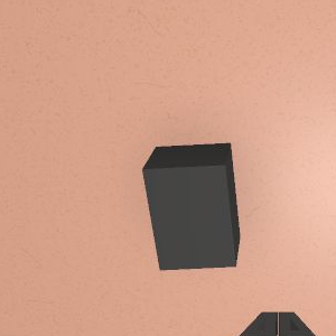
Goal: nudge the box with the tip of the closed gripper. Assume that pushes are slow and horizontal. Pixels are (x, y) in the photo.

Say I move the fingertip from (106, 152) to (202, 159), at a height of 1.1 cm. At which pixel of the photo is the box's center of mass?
(195, 206)

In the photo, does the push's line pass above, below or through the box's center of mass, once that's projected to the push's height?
Above it

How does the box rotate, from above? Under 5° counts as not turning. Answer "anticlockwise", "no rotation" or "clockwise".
clockwise
